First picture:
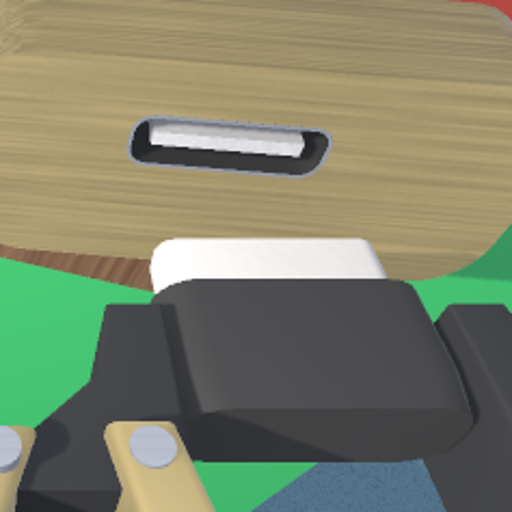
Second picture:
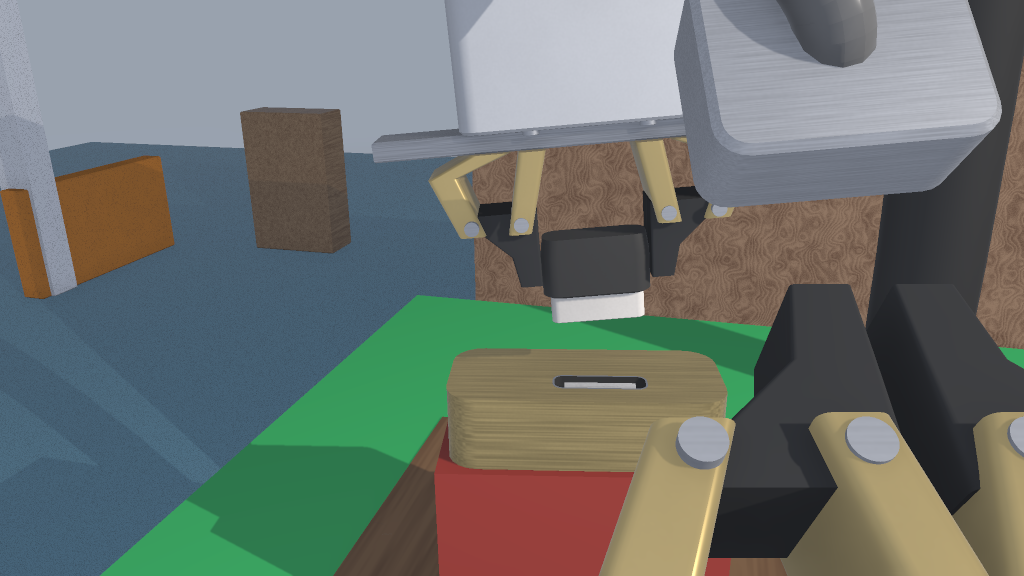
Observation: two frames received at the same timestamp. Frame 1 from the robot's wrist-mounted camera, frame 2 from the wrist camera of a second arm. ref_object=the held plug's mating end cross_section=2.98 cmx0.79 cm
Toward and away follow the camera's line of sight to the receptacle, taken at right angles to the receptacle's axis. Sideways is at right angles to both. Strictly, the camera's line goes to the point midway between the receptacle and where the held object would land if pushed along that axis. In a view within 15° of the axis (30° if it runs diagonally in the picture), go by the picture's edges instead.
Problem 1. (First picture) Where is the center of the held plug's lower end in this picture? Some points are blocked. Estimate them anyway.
[258, 257]
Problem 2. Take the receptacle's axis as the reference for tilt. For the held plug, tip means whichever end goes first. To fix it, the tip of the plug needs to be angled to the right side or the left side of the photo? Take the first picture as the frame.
It needs to be angled to the right side.
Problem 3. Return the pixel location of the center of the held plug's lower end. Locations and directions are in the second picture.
[598, 315]
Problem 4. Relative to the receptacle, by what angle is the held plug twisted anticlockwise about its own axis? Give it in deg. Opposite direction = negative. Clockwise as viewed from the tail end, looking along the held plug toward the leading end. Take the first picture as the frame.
2
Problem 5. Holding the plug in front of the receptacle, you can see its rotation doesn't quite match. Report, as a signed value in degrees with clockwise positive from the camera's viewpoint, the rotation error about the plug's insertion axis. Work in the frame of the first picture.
-2 degrees
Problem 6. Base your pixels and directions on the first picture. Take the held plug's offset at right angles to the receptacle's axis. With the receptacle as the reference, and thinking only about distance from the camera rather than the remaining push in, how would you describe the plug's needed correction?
Closer to the camera
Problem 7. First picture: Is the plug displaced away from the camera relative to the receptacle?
Yes
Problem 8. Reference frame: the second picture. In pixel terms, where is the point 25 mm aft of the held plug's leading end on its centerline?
[593, 242]
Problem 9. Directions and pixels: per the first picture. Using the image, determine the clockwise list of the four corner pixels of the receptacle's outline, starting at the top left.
[138, 116], [335, 133], [312, 176], [127, 161]
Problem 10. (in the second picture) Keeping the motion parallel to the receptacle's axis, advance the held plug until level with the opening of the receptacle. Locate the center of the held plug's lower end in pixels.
[596, 380]
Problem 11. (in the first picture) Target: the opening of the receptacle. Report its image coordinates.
[227, 147]
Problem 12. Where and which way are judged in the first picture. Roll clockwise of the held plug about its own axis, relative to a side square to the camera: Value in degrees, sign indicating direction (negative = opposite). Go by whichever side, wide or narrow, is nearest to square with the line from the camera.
28
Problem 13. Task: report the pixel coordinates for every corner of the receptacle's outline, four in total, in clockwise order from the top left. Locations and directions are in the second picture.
[554, 375], [644, 377], [647, 388], [554, 387]
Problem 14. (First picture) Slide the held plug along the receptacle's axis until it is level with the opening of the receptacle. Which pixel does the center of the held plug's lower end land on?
[233, 153]
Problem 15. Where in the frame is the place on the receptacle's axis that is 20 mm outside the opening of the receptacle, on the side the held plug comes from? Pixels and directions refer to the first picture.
[247, 234]
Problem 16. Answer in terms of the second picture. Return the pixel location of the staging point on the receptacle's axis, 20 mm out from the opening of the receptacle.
[601, 327]
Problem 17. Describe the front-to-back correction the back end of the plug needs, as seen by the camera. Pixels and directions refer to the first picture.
Leaning toward the camera
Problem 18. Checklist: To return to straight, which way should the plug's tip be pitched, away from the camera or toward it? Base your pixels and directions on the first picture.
The tip should be pitched 2° away from the camera.
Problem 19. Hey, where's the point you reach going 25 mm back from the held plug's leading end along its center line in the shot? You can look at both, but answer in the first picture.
[311, 412]
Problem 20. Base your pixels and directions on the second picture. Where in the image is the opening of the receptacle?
[600, 382]
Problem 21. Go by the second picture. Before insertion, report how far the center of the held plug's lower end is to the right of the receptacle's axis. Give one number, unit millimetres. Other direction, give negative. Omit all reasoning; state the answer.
-1.3
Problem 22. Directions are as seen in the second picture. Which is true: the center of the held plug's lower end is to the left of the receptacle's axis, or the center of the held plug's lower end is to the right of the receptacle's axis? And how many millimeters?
left, 1.3 mm
